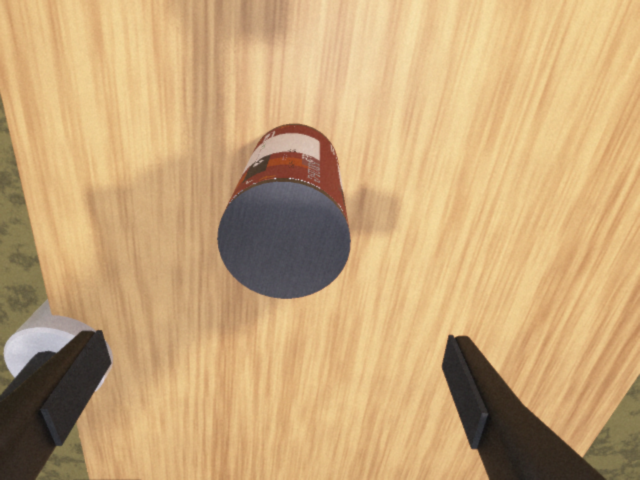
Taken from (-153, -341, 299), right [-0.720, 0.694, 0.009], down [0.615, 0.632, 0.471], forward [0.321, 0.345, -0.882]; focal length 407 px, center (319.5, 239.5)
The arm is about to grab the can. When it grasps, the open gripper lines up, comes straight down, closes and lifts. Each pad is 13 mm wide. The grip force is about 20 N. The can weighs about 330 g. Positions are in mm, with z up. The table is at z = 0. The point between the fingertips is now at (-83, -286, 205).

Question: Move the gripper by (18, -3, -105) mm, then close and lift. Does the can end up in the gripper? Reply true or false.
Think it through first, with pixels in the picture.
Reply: Open fingertips: (171, 224) and (360, 227)
Their height above the table: 99 mm
Way in: clear.
The fingers overlap it by 23 mm from their tips.
Width at the pads: 66 mm
Once gripped, the pads press on it head-on.
Weight: about 330 g
Center of mass: (290, 198), 1 mm horizontally from the middle of where it's gripped
The pads can hold that.
Answer: true

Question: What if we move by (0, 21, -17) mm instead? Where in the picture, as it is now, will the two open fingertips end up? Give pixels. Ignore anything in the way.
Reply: (178, 344) and (464, 348)

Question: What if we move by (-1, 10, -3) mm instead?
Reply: (141, 355) and (463, 359)

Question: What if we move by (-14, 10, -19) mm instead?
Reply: (182, 301) and (480, 305)
